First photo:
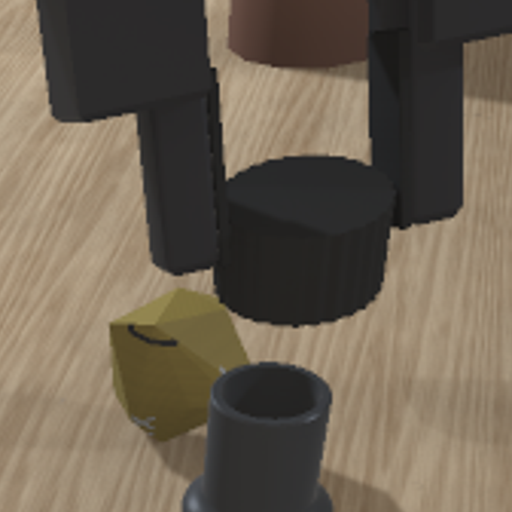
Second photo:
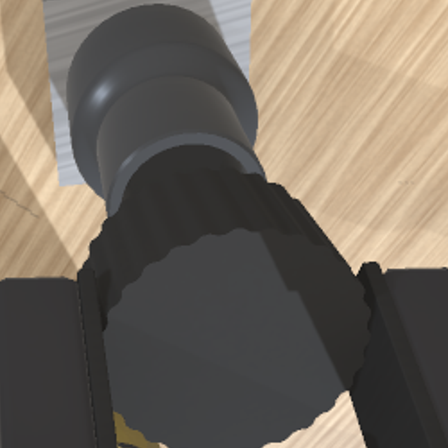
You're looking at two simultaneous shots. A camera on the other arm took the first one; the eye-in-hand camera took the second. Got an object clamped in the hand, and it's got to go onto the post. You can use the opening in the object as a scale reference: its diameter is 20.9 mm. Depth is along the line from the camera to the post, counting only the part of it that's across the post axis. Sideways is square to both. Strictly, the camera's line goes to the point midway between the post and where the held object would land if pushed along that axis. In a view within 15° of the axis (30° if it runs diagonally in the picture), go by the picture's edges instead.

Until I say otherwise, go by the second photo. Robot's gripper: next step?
Tilt the object's back end 4° left, pivoting on its leading end. Move the object 1 mm right and 2 mm to the far side. Then slide it straight on.
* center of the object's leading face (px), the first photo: (297, 282)
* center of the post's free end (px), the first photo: (270, 392)
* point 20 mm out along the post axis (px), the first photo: (285, 276)
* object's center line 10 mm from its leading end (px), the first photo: (302, 219)
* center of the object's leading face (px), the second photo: (199, 278)
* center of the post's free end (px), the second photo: (187, 205)
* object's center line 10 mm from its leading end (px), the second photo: (223, 329)
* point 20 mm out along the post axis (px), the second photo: (214, 290)
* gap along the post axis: 19 mm
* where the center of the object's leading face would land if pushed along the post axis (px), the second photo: (174, 197)
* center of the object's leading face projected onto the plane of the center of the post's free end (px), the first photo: (282, 393)
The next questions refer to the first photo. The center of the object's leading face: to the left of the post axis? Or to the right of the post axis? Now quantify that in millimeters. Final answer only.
right, 2 mm
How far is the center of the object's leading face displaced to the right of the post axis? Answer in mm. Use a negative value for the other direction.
+2
